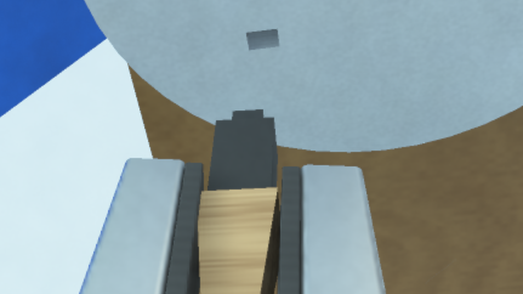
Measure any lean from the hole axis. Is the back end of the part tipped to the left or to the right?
left
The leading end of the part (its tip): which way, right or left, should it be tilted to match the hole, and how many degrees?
Left, 3.1°
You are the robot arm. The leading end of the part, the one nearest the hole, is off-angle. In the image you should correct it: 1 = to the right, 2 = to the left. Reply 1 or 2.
2
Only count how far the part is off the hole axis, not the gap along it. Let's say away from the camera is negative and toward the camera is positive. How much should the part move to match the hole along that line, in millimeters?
-1.0 mm
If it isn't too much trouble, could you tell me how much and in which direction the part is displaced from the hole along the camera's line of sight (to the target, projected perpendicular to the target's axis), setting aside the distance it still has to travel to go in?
1.0 mm toward the camera
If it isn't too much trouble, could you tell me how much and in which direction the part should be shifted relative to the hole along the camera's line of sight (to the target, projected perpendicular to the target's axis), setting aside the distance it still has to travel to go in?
1.0 mm away from the camera
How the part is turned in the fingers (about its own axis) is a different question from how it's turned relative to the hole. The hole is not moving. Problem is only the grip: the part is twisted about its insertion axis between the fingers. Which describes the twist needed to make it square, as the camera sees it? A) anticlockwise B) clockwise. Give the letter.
B
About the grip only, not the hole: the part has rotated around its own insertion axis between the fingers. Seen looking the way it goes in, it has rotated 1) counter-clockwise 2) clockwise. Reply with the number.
1
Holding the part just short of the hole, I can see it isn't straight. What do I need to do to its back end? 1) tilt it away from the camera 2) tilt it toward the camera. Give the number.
1
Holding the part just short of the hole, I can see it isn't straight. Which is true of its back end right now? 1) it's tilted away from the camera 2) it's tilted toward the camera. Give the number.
2
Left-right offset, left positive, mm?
2.1 mm
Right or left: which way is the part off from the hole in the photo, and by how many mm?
Left, 2.1 mm
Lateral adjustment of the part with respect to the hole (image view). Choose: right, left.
Right
